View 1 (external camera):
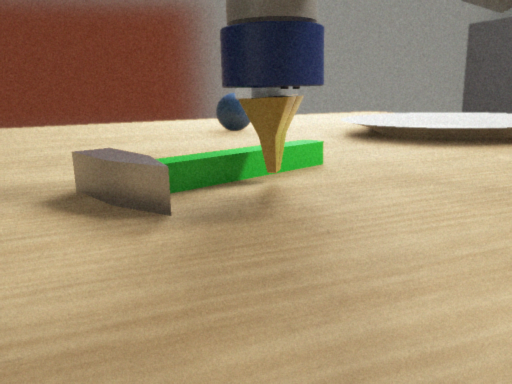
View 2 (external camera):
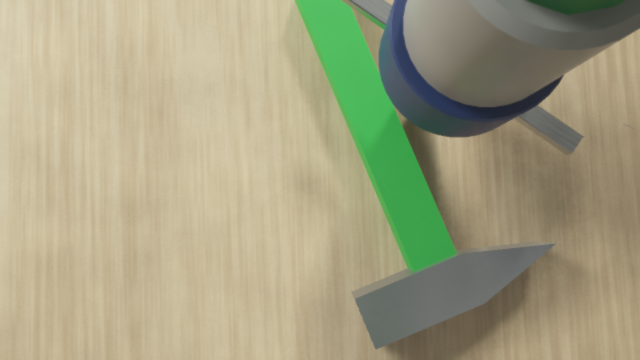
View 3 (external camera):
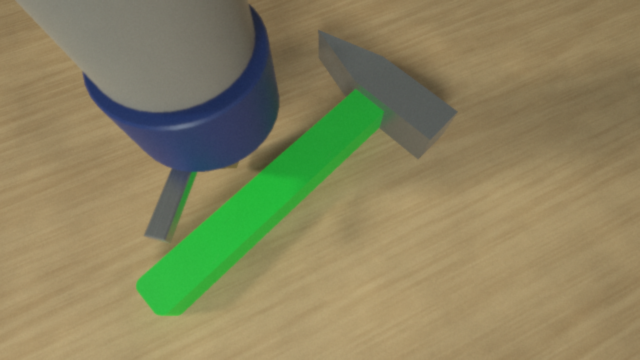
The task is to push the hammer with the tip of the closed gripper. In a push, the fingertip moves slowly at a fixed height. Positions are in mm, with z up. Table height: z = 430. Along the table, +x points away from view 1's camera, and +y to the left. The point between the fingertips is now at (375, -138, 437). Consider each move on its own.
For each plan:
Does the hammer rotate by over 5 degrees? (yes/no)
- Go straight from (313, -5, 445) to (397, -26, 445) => yes
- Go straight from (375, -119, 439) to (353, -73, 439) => yes
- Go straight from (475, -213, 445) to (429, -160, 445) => no
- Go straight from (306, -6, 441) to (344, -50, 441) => no
